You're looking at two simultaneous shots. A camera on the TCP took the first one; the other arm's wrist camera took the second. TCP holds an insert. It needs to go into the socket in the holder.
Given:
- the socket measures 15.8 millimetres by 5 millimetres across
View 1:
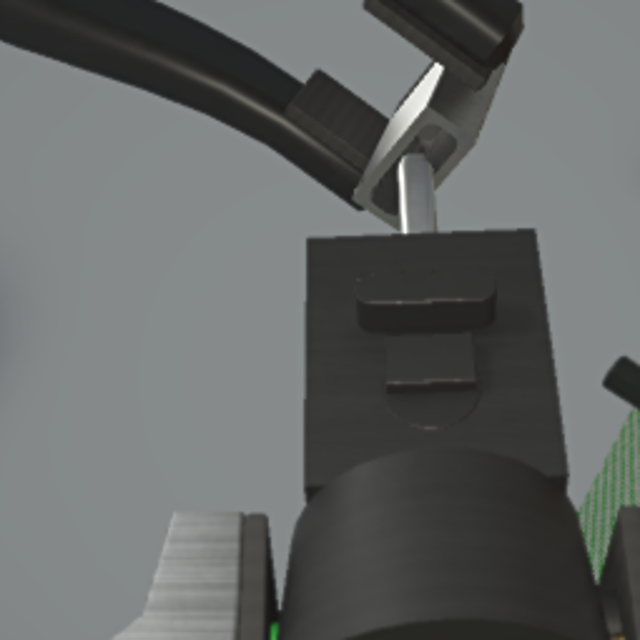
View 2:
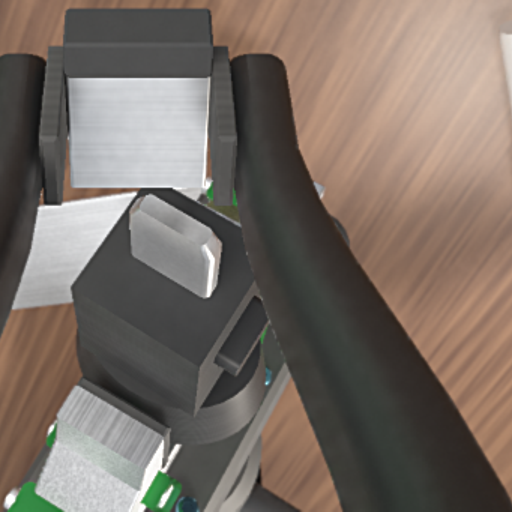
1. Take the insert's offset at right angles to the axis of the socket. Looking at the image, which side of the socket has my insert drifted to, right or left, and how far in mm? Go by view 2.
Right, 5.5 mm
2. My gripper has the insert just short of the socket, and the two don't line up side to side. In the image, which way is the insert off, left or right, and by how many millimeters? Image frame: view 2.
Right, 5.5 mm
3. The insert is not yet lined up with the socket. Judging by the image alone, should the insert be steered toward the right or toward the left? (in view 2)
Toward the left
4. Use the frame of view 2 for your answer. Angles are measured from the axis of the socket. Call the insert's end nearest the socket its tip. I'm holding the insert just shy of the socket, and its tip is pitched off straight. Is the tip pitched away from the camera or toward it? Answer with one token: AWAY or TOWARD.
TOWARD
